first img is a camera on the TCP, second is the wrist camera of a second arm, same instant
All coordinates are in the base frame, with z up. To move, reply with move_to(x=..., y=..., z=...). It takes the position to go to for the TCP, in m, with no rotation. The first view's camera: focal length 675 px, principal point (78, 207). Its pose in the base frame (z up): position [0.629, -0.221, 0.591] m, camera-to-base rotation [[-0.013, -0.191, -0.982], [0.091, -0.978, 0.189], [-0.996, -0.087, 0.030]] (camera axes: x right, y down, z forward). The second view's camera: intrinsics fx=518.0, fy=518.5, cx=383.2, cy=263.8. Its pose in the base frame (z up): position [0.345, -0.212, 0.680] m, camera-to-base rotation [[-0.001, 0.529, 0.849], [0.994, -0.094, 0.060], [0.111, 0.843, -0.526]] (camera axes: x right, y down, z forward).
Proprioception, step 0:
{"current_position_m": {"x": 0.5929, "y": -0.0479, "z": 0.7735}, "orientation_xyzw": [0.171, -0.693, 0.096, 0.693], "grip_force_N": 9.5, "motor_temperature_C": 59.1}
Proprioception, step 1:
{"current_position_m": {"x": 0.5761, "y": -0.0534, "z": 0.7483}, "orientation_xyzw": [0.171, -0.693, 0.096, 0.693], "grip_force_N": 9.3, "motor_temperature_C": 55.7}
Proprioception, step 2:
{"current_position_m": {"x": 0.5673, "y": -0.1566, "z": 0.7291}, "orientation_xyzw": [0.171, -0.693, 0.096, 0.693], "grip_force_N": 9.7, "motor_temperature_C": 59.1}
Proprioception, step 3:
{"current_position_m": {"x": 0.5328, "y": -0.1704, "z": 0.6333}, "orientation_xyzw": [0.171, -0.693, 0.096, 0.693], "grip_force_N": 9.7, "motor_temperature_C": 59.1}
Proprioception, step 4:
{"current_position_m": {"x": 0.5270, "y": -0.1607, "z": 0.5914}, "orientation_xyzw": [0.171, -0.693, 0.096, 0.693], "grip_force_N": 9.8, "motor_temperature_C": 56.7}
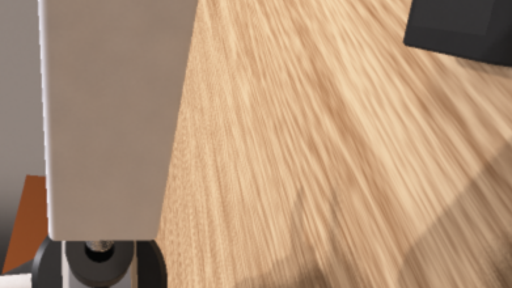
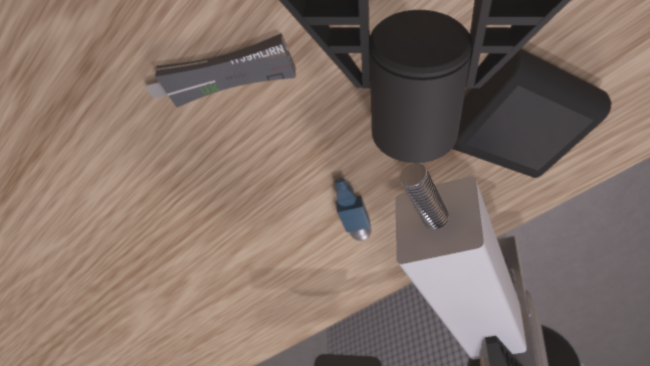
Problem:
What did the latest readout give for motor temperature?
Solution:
56.7 C
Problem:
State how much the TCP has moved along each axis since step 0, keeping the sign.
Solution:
{"x": -0.0659, "y": -0.1128, "z": -0.1821}
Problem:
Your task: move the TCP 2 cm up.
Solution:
move_to(x=0.5270, y=-0.1607, z=0.6114)
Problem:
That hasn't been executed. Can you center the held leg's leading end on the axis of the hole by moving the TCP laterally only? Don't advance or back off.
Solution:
move_to(x=0.5270, y=-0.1609, z=0.5913)
